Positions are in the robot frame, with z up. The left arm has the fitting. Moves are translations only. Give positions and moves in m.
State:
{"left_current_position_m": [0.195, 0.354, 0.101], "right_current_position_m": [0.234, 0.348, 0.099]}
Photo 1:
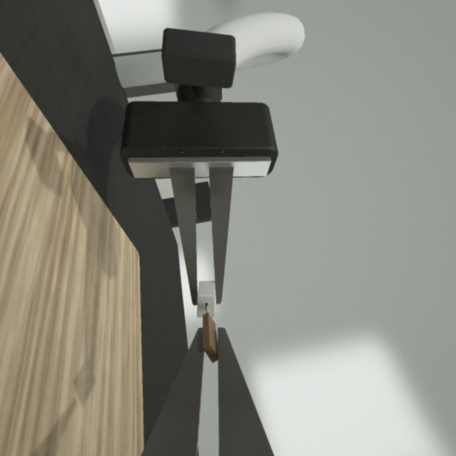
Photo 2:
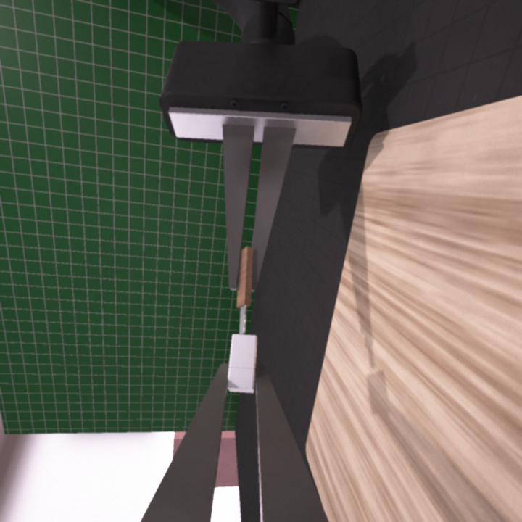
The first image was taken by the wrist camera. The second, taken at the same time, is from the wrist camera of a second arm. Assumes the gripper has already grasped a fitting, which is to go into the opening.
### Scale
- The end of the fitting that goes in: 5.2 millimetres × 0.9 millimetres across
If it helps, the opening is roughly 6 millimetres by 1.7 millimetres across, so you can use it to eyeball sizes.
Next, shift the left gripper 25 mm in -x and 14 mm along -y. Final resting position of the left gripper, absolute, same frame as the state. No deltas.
[0.170, 0.340, 0.101]
